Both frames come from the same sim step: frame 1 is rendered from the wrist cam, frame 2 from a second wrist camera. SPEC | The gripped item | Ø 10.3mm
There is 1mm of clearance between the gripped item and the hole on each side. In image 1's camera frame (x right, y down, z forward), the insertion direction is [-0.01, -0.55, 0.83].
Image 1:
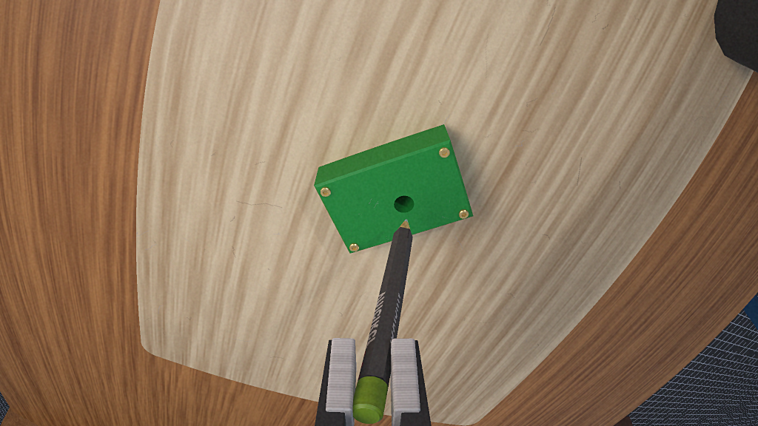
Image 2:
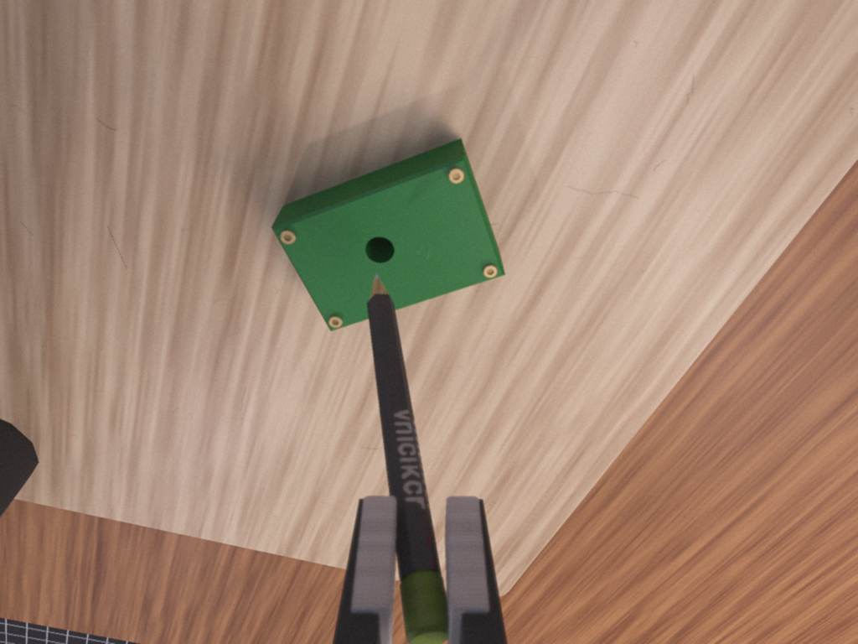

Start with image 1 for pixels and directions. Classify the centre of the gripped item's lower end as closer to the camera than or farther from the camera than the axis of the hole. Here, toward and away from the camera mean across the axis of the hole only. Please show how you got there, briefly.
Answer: Image 1: leading end at (406, 220), hole at (404, 204)
Image 2: leading end at (376, 275), hole at (379, 250)
Let g be the gap along the axis, d the offset away from image 1's camera, and s the offset to the right in image 1
s ≈ 0.4 mm
In image 1 it looks 9.0 mm out along the axis: 0.54 g + 0.84 d = 9.0
In image 2 it looks 9.9 mm out along the axis: 0.45 g - 0.85 d + 0.27 s = 9.9
Solving: g = 19.0 mm, d = -1.5 mm
Answer: closer

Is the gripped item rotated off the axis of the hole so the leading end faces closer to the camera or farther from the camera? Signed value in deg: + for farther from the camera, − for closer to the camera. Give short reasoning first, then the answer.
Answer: If it were straight, the gripped item would be seen about 35° from end-on
It's seen about 27° from end-on
Its back end leans 35 - 27 = 8° closer to the camera, so its leading end points farther from the camera
Answer: 8

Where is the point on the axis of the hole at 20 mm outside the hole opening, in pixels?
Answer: (406, 223)

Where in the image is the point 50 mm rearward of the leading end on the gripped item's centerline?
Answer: (396, 268)

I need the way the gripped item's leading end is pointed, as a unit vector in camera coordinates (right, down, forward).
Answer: [0.14, -0.43, 0.89]

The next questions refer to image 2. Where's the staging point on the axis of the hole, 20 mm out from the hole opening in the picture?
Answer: (376, 273)

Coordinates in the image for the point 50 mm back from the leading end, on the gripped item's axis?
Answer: (389, 365)

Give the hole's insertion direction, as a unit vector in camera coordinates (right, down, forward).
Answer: [-0.01, -0.55, 0.83]

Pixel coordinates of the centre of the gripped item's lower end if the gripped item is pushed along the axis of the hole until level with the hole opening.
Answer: (379, 253)

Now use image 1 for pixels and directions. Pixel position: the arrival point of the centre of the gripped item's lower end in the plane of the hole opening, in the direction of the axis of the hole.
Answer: (404, 202)

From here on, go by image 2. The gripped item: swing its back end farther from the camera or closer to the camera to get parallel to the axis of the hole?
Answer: closer

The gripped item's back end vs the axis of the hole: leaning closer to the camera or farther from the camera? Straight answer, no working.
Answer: farther

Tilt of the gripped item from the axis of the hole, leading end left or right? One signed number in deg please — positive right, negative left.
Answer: -10

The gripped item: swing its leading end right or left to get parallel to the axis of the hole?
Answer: right
